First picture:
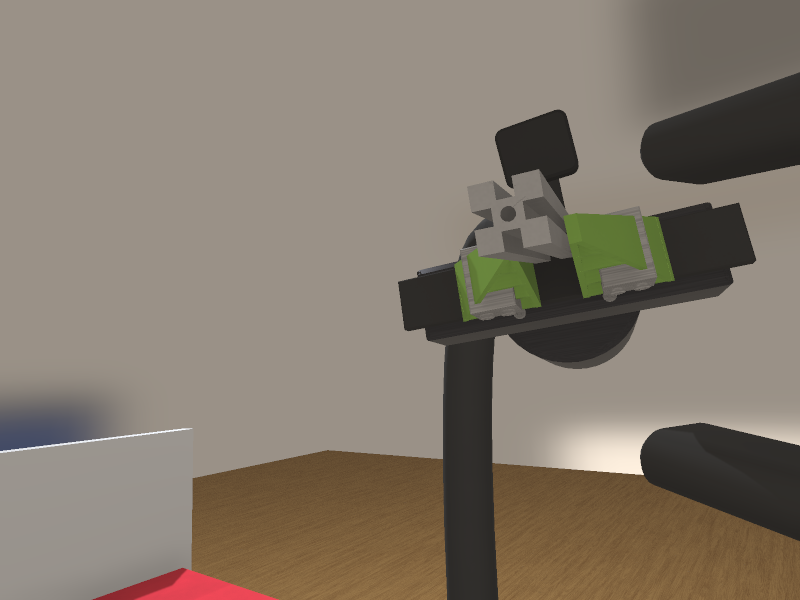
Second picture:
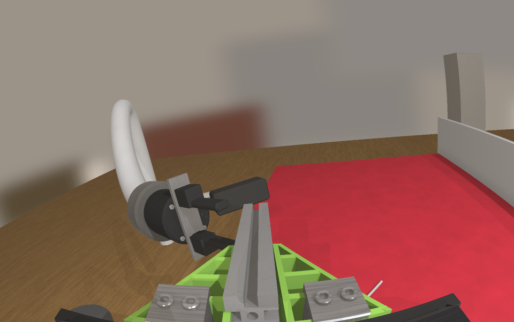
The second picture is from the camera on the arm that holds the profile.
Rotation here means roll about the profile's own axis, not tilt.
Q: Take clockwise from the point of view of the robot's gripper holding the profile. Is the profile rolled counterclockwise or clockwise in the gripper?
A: Counterclockwise
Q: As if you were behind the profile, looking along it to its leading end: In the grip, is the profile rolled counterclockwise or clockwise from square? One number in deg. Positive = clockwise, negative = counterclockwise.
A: -3
